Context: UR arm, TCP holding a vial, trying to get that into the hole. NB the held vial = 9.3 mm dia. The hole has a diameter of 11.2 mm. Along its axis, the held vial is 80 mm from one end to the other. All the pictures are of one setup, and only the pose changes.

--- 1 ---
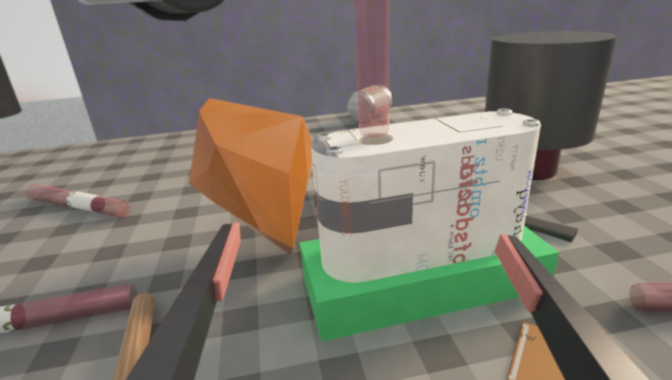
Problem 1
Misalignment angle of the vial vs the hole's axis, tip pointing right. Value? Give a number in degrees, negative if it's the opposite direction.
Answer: 0

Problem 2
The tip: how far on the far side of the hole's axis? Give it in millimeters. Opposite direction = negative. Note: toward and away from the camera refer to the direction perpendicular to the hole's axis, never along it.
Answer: 0
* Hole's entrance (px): (374, 138)

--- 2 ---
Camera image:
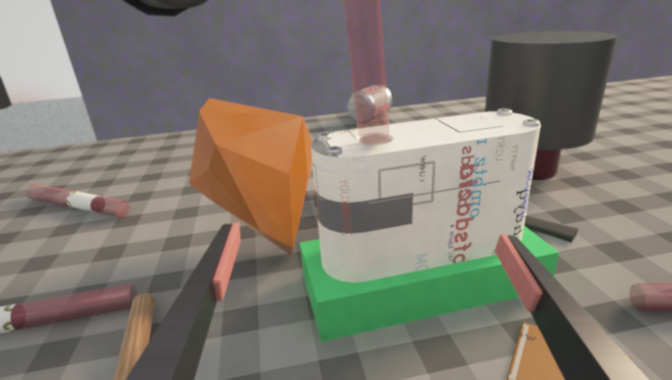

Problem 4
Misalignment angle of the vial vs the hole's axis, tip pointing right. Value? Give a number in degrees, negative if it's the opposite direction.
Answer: 4

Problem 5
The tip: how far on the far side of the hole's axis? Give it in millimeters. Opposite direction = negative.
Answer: -5
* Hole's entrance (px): (374, 138)

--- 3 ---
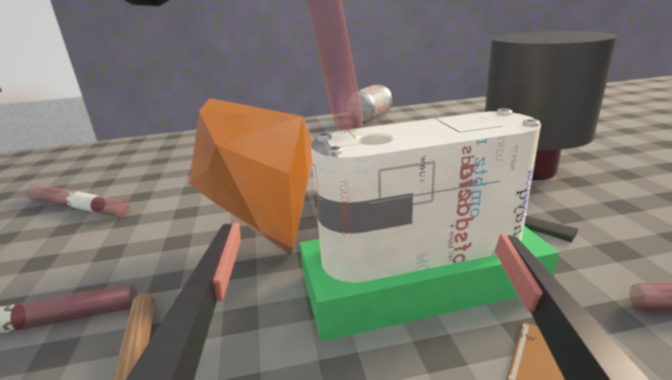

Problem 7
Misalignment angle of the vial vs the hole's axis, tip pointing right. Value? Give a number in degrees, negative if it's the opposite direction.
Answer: 8

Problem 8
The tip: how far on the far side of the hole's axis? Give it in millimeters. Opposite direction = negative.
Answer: 6
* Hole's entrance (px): (374, 138)

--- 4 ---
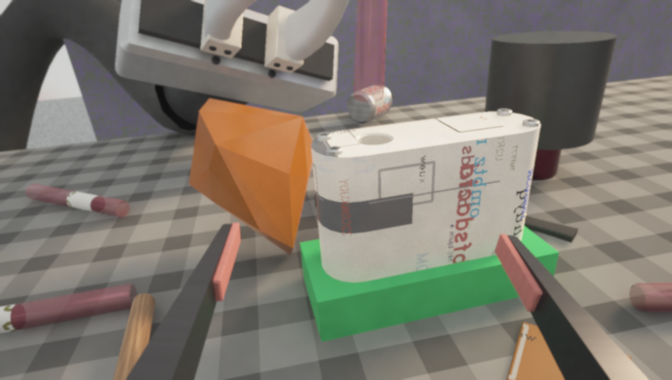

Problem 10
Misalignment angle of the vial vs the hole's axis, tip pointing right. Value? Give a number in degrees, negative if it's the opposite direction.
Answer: -3

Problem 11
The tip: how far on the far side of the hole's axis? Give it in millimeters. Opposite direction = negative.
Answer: 2
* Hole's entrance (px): (374, 138)

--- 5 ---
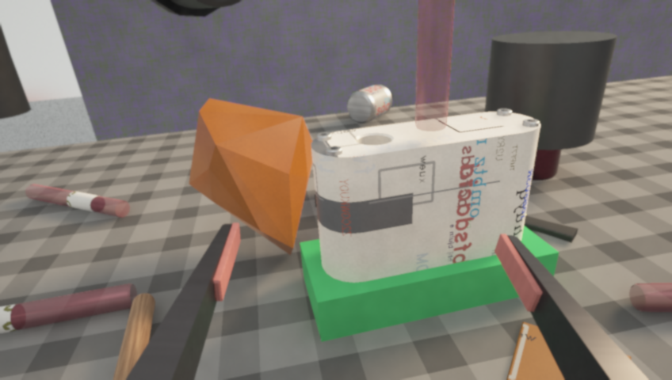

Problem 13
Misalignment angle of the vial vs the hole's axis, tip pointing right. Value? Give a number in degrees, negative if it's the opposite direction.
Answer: 0

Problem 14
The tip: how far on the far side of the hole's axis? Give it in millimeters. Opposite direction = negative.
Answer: -2
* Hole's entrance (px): (374, 138)

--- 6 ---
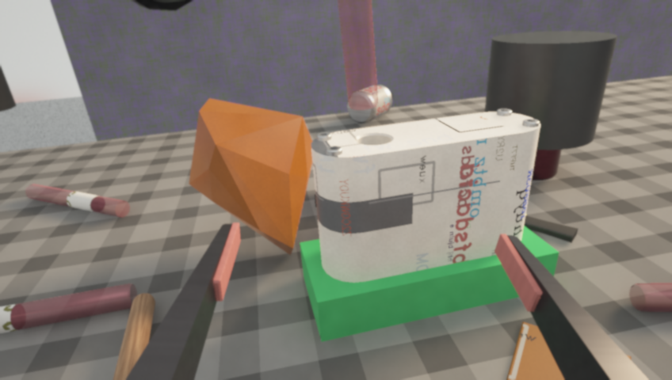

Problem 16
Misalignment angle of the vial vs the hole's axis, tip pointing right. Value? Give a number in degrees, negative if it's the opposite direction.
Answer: 3

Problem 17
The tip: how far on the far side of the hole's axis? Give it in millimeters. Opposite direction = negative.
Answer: 4
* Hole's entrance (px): (374, 138)

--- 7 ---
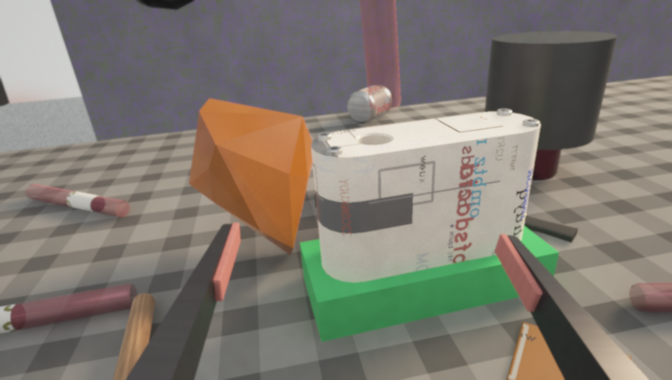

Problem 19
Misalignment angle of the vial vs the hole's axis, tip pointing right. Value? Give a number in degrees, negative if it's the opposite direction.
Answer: 4

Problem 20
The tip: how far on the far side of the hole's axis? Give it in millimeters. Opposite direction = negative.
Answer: -2
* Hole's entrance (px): (374, 138)

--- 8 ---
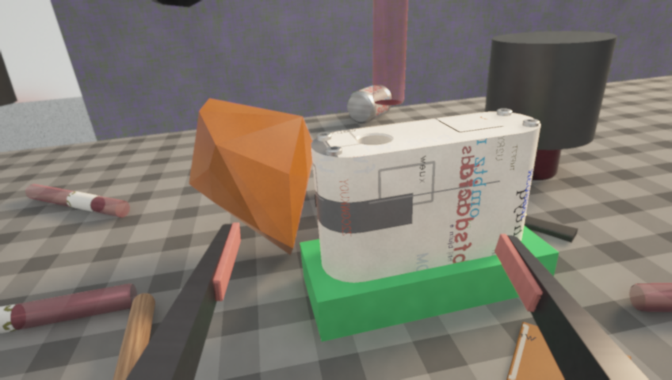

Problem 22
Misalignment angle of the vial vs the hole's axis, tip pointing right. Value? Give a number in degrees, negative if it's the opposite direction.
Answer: -2

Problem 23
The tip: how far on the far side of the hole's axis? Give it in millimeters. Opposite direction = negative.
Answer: -1
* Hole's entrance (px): (374, 138)
